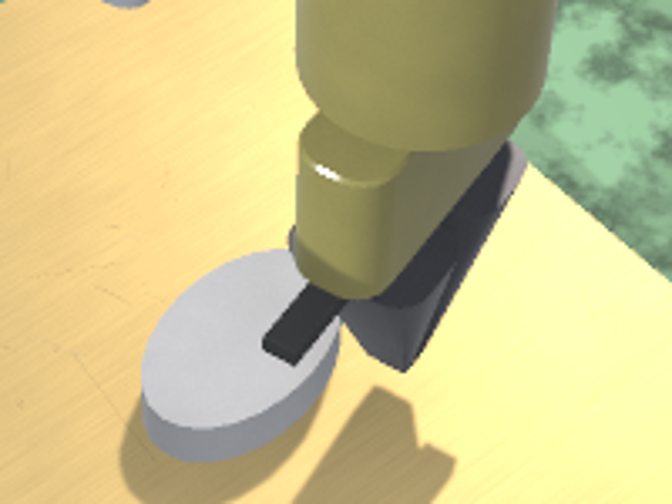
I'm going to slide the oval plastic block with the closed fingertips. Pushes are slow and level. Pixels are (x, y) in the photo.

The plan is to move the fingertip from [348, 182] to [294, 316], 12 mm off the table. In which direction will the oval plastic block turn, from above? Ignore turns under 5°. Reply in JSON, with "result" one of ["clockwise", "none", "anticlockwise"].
{"result": "clockwise"}

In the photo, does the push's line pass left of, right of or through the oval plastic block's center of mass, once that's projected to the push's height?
Right of it

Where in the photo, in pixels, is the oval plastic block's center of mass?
[242, 353]
